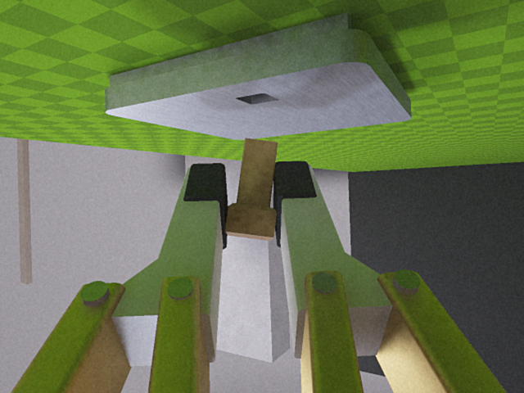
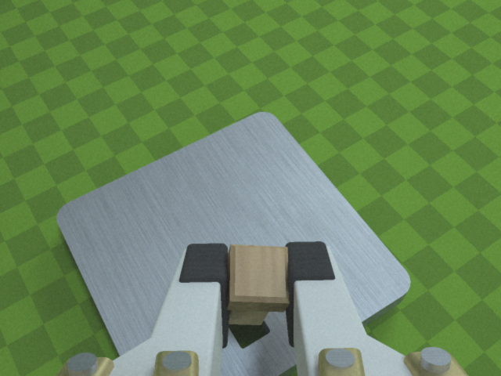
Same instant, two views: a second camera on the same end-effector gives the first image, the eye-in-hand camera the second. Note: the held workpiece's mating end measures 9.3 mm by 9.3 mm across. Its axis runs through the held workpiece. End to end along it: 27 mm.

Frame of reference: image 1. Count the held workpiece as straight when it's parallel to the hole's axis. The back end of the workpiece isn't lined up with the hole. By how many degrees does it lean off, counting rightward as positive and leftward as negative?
-9.1°
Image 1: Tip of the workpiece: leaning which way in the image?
Right
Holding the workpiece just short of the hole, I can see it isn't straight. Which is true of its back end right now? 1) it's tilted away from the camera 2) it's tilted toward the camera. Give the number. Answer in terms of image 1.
2
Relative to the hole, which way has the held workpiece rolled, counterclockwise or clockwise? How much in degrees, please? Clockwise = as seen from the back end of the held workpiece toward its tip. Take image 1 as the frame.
30.7° clockwise
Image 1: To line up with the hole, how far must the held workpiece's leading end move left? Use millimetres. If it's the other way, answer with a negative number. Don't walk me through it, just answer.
0.6
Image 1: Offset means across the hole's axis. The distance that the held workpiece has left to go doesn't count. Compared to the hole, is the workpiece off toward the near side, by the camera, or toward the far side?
Toward the far side, 0.8 mm.
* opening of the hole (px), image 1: [257, 99]
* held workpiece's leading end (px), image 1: [260, 143]
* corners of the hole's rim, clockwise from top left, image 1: [234, 98], [264, 92], [279, 99], [251, 104]
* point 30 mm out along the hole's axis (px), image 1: [261, 203]
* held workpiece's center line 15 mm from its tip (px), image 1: [254, 194]
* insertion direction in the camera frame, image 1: [-0.03, -1.00, 0.01]
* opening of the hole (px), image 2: [247, 326]
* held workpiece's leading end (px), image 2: [244, 306]
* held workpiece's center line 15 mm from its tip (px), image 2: [252, 289]
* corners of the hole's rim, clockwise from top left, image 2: [224, 321], [253, 304], [271, 331], [241, 349]
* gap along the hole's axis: 12.8 mm
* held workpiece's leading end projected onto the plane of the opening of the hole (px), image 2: [245, 323]
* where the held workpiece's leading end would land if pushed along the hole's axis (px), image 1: [259, 99]
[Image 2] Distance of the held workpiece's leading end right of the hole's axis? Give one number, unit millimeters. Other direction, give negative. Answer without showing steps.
-0.5
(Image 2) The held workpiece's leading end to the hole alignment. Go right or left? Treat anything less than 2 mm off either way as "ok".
ok
